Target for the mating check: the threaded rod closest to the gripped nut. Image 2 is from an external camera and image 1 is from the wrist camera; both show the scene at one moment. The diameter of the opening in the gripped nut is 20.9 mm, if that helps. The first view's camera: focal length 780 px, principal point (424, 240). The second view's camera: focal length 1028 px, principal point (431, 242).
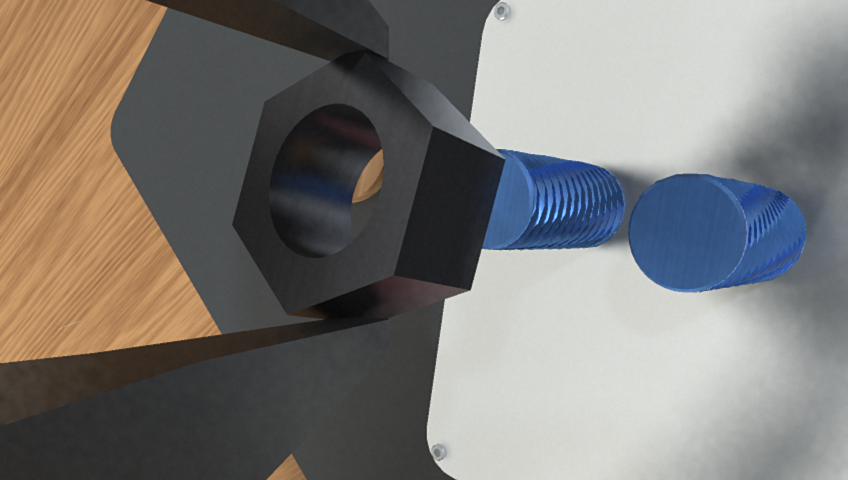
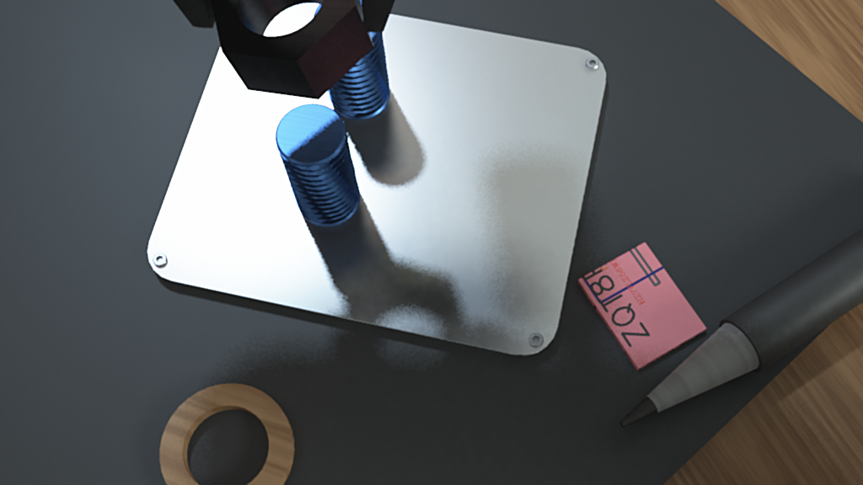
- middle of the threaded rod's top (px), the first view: (487, 199)
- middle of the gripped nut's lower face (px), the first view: (402, 205)
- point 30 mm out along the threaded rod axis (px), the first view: (385, 192)
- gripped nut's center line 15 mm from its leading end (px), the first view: (333, 183)
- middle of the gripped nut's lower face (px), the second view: (303, 39)
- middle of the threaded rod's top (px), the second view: (310, 133)
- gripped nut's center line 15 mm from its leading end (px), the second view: (283, 2)
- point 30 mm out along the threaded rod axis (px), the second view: (293, 73)
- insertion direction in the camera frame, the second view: [0.03, 0.39, 0.92]
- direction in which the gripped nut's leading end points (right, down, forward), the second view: [0.19, 0.39, 0.90]
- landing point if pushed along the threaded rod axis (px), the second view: (321, 110)
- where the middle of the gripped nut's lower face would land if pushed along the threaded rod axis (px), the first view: (520, 210)
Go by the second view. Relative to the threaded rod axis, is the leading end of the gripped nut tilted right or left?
right
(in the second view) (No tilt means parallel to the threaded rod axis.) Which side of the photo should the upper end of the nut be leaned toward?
The right.
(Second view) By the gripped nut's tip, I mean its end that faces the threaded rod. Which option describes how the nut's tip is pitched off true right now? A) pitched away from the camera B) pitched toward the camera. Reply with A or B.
B
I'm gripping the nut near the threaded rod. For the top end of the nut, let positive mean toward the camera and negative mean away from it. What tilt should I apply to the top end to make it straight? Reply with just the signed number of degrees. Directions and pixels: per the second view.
3
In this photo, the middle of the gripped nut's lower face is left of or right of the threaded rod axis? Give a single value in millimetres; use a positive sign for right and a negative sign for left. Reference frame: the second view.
+4
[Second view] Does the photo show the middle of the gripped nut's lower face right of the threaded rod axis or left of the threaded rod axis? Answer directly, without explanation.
right
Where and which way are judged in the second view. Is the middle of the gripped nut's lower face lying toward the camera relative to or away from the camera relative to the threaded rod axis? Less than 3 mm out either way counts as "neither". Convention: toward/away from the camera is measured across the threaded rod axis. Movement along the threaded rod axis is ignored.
away
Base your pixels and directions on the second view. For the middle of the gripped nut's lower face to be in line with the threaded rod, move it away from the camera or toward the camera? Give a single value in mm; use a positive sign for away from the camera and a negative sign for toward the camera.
-6
